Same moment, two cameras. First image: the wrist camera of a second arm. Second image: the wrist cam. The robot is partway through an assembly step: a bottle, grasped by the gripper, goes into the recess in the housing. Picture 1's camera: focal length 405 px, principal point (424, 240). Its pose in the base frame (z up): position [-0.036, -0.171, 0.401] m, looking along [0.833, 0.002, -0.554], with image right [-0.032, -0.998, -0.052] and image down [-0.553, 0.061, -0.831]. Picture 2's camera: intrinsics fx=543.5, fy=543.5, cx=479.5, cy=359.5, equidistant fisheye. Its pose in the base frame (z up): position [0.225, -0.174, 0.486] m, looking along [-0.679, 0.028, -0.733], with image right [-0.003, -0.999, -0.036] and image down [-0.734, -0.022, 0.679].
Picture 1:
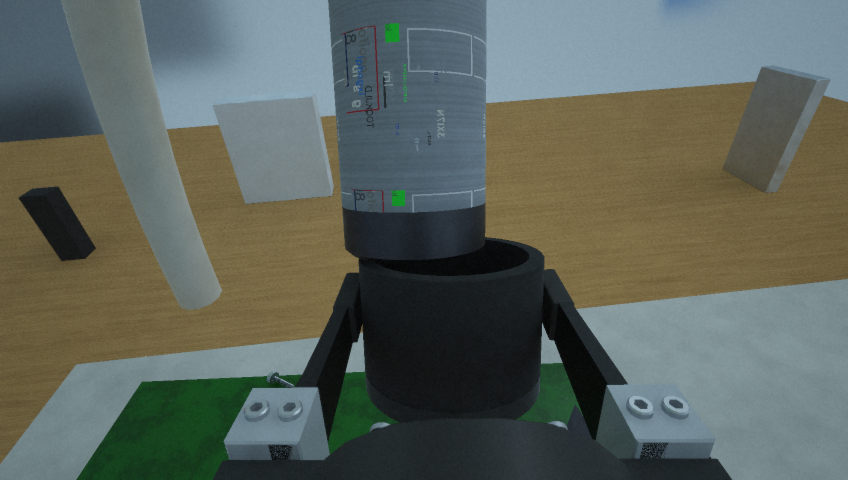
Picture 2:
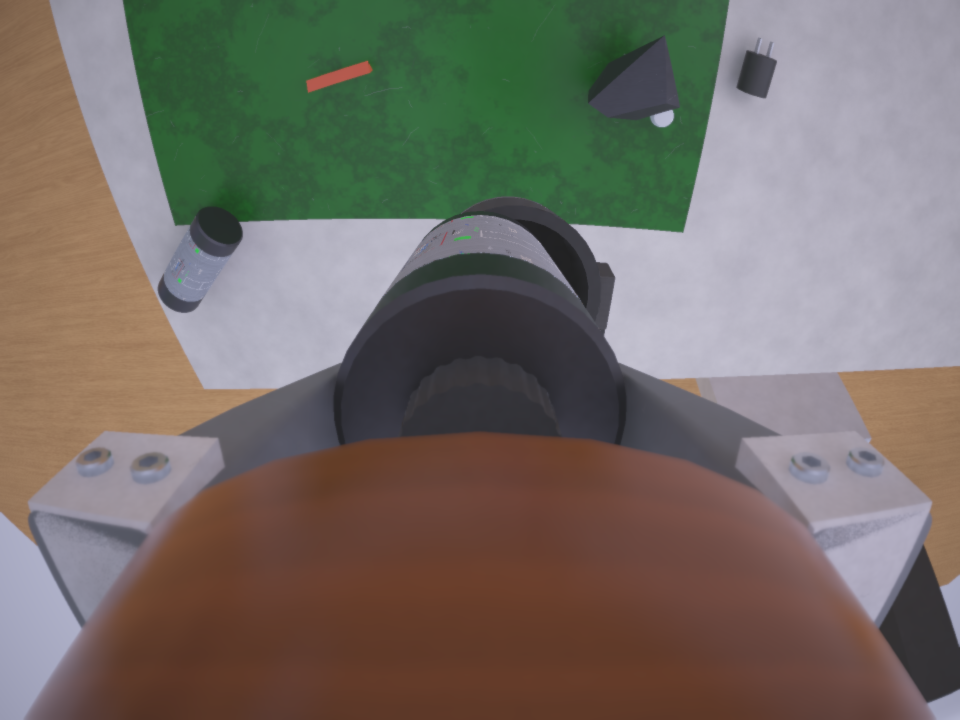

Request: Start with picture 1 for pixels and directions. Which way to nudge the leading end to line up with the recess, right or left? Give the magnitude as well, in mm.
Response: right, 14 mm

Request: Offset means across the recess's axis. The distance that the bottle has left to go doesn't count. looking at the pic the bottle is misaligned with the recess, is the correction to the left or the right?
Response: to the right

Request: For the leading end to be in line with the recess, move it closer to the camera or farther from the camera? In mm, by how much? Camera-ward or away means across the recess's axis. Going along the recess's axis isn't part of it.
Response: closer, 5 mm
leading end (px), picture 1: (415, 247)
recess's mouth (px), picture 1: (450, 253)
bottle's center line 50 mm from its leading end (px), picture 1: (411, 121)
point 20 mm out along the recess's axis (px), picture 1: (449, 203)
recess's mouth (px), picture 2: (514, 294)
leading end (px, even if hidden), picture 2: (480, 281)
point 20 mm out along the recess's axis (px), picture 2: (517, 307)
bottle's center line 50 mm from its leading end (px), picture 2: (480, 316)
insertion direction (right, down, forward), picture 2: [0.00, -0.36, 0.93]
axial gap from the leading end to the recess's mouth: 2 mm
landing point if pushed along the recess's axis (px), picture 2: (480, 280)
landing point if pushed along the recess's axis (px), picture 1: (415, 251)
